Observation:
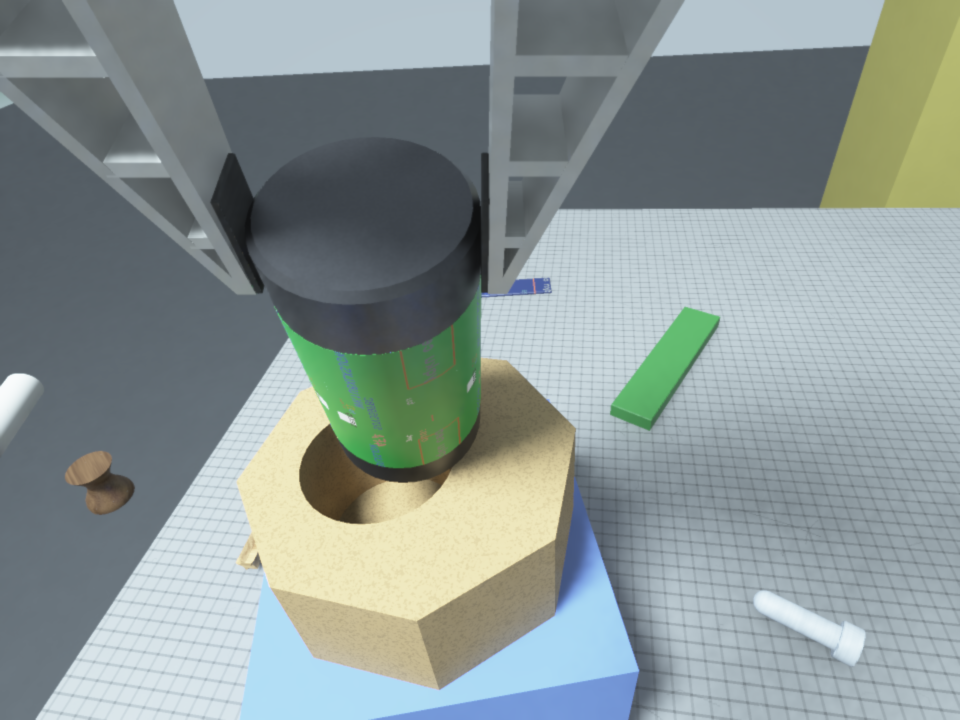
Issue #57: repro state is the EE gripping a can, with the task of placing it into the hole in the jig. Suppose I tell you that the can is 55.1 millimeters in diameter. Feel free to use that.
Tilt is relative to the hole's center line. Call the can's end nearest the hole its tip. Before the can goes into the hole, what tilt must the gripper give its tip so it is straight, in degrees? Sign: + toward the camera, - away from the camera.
+18°
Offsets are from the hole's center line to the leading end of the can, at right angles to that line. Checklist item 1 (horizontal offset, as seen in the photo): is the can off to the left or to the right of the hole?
Right
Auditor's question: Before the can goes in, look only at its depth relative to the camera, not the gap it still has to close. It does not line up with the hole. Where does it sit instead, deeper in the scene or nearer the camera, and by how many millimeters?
Deeper in the scene, 8 mm
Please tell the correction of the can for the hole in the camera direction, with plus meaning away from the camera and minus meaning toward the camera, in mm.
-8 mm
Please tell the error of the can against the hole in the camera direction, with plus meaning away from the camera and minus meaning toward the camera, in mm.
+8 mm
